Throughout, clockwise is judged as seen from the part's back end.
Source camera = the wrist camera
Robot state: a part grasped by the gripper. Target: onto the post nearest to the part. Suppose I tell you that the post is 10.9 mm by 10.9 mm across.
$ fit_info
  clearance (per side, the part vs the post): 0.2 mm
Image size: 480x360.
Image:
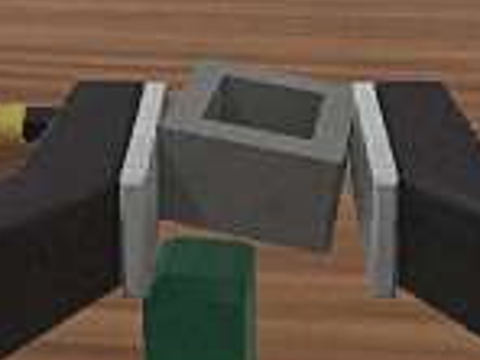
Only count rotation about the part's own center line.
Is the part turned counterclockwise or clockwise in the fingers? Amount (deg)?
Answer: clockwise, 10°
